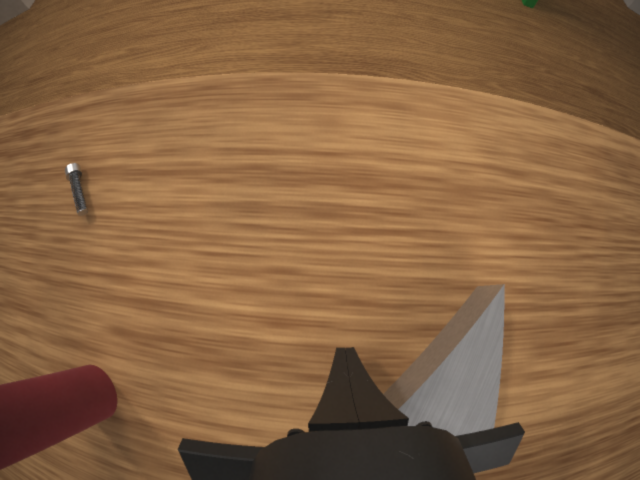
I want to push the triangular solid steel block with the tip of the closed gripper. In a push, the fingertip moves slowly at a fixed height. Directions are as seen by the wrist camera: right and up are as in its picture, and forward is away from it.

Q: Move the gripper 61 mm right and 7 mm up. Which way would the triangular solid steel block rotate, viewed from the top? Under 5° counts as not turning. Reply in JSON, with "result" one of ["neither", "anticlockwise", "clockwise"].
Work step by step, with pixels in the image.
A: The push goes from (344, 354) to (465, 334).
In the image, it goes mostly right.
The center of mass is at (451, 386).
The push's line passes above the center of mass.
Pushing right, above the center of mass, turns it clockwise.
Answer: {"result": "clockwise"}

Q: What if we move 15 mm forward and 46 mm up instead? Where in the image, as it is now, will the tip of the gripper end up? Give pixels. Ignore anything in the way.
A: (343, 255)

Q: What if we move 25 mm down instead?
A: (343, 400)
